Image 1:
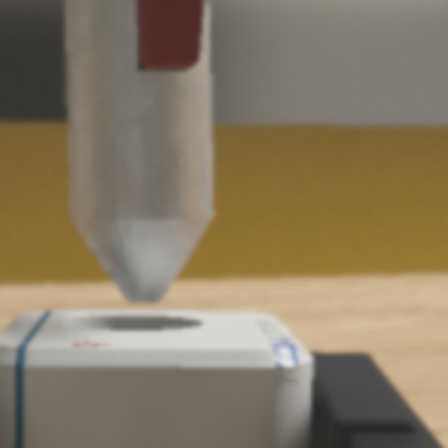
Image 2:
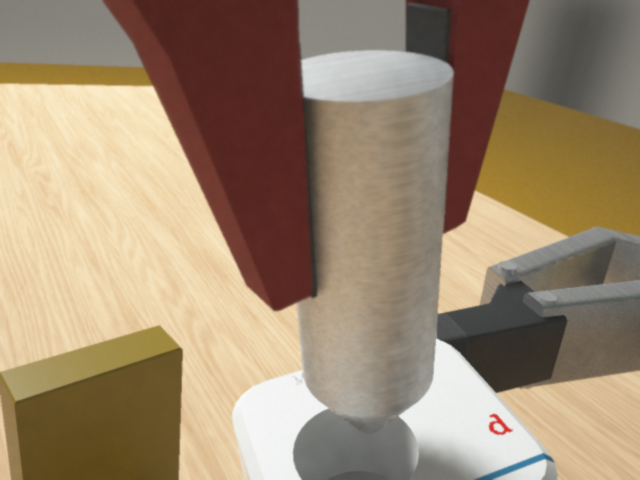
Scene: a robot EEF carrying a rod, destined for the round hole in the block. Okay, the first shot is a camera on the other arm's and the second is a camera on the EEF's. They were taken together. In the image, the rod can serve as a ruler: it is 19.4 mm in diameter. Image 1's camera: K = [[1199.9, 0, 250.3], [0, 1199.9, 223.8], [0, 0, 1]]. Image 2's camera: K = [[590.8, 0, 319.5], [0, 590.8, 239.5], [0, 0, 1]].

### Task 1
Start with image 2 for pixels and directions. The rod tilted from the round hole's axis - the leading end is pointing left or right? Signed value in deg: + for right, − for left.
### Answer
-1.1
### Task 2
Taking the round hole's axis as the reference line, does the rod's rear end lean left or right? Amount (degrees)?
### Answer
Right, 1.1 degrees
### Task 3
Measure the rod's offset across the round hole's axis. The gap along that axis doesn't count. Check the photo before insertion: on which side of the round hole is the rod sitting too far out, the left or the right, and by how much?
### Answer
The right, 2.3 mm
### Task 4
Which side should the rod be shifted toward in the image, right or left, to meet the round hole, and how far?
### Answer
Left, 2.3 mm
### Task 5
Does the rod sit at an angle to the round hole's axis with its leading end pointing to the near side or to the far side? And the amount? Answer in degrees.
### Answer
Far side, 2.1 degrees
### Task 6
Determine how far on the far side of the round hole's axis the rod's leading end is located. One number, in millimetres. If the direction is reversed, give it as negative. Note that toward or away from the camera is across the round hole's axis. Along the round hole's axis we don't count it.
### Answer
+2.6
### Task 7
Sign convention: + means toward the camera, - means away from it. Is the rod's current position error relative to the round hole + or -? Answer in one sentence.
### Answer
The error is -.
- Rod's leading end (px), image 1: (144, 301)
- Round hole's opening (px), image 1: (133, 322)
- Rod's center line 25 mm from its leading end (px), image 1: (139, 119)
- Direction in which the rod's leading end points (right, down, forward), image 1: [0.02, 1.00, 0.04]
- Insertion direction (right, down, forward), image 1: [-0.02, 1.00, 0.04]
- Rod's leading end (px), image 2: (368, 421)
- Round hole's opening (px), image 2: (355, 448)
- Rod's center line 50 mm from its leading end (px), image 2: (363, 118)
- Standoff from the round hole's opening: 3.3 mm
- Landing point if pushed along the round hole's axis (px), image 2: (369, 435)
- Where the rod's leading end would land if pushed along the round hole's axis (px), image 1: (144, 325)
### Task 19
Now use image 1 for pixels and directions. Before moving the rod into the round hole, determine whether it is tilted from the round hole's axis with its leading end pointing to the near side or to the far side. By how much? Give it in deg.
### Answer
Far side, 0.2 degrees
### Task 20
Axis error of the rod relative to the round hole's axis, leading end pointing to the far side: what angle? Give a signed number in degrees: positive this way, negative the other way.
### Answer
+0.2
